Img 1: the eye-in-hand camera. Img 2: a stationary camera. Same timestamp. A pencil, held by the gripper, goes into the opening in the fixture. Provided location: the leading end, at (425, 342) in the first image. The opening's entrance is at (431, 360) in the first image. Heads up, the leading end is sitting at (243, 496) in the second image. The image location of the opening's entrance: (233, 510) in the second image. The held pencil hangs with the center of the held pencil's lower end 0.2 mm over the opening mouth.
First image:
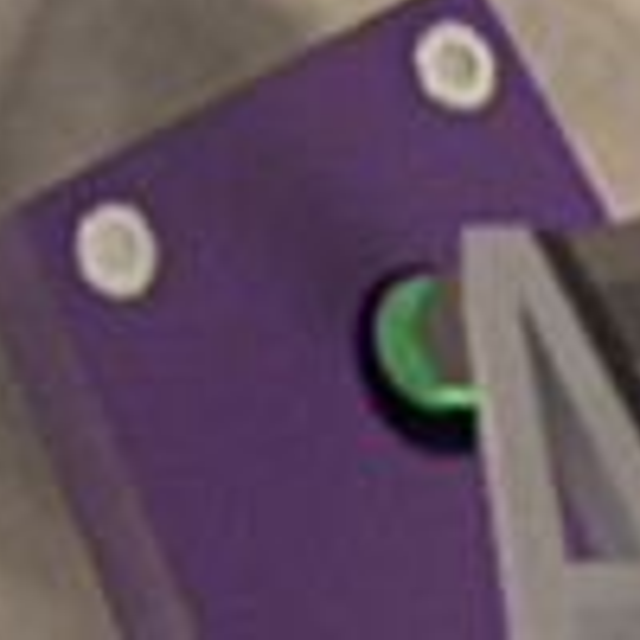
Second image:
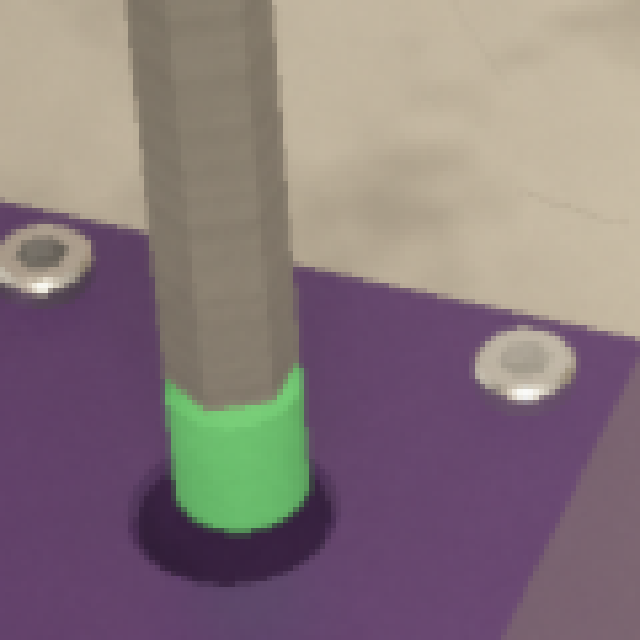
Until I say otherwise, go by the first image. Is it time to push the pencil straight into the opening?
Yes. It's lined up and straight, so slide it straight in.

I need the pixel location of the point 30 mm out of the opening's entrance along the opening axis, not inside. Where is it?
(548, 340)

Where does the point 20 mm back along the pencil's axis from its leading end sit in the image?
(499, 327)

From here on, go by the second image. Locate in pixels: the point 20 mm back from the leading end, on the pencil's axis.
(218, 219)

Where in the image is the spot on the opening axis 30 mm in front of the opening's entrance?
(193, 81)

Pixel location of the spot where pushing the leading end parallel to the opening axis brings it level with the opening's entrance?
(243, 498)

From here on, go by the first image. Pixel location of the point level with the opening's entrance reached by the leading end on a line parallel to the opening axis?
(425, 342)

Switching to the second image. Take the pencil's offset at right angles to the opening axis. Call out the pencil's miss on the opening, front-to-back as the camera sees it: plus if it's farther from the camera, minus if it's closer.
+0.9 mm

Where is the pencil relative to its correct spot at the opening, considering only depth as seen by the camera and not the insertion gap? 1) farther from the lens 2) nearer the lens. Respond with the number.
1
